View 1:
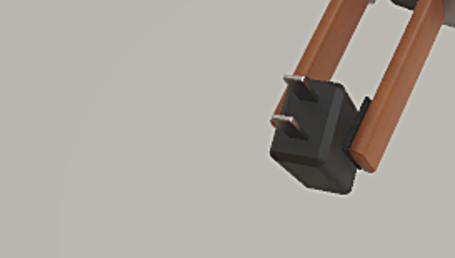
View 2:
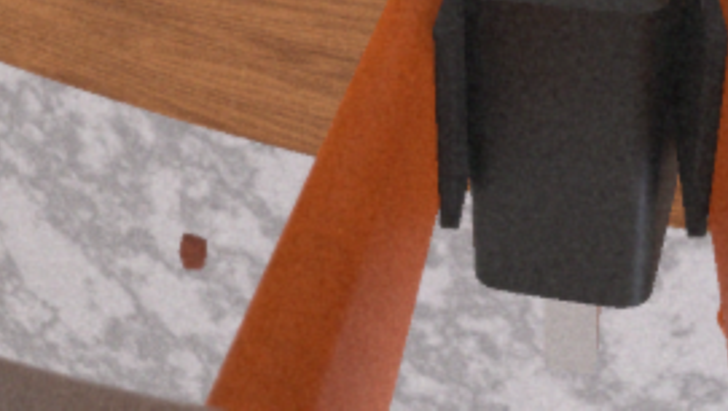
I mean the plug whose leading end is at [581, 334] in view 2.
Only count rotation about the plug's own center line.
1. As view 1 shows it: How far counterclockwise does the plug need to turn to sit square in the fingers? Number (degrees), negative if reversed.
-11
